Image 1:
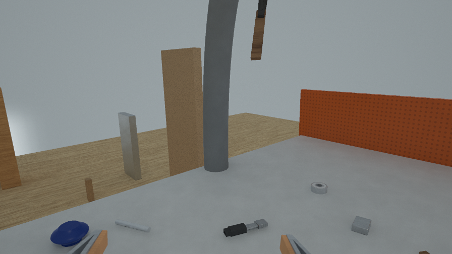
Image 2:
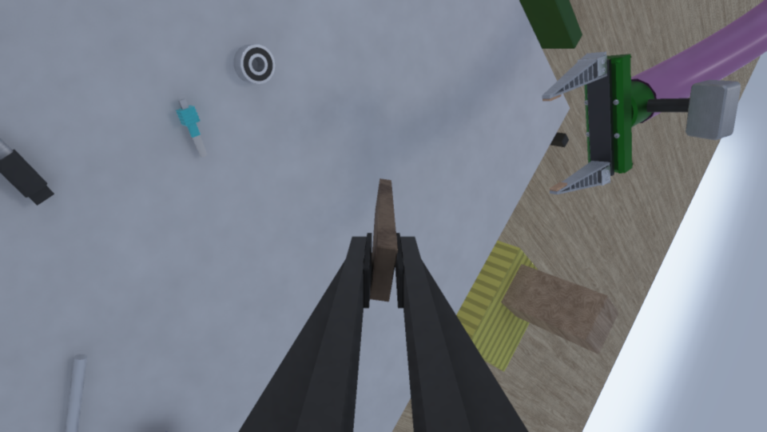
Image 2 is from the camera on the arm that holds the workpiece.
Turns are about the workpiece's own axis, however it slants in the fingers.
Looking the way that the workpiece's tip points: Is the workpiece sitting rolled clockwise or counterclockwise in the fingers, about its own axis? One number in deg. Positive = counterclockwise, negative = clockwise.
-8

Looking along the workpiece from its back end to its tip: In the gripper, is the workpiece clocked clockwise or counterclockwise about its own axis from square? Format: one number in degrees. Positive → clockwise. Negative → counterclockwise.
8
